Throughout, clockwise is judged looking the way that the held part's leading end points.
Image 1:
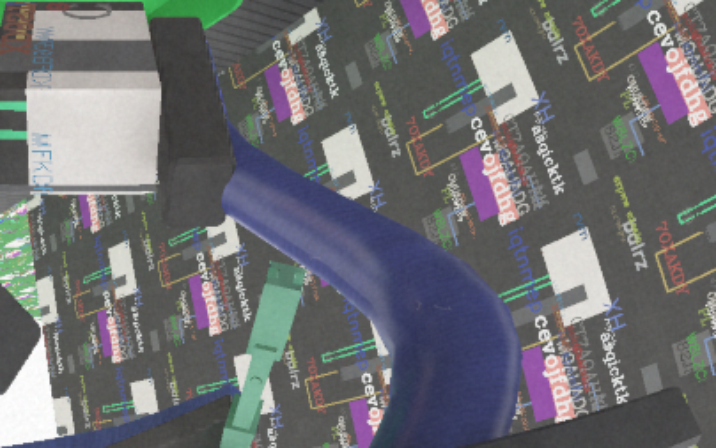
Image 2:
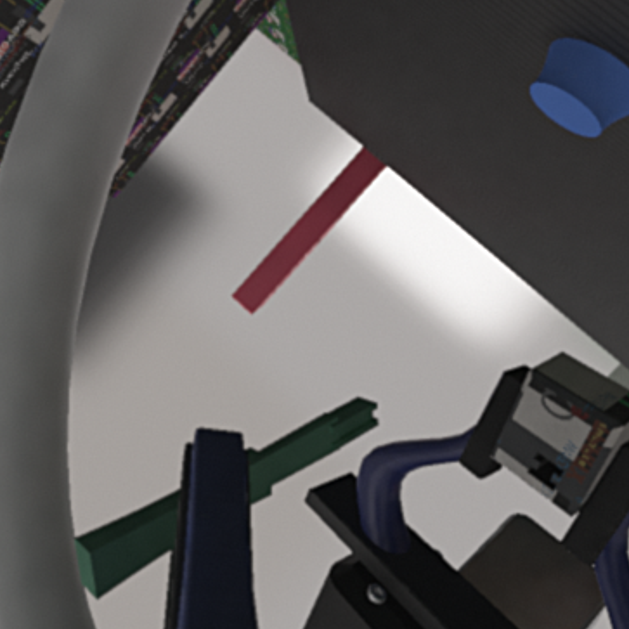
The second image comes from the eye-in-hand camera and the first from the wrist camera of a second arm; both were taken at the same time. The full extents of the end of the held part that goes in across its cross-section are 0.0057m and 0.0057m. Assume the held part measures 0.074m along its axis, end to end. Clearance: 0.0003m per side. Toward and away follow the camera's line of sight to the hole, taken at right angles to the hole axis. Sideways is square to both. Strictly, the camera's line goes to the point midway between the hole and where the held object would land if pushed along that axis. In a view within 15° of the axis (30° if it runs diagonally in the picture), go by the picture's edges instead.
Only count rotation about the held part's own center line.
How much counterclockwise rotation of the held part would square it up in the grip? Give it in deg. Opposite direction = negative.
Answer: -22
